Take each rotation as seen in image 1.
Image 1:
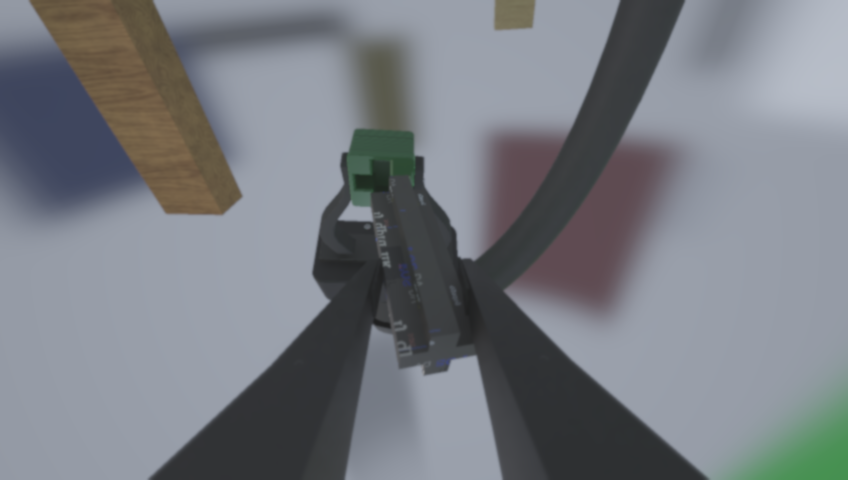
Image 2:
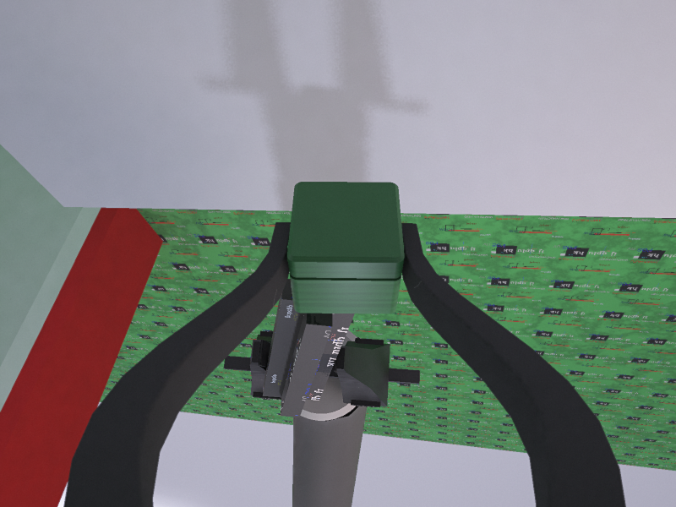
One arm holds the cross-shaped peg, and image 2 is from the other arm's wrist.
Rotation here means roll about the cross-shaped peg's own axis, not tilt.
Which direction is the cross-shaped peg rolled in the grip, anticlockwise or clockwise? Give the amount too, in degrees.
5° clockwise
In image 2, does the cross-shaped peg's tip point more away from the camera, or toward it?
Toward
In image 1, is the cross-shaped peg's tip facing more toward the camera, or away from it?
Away
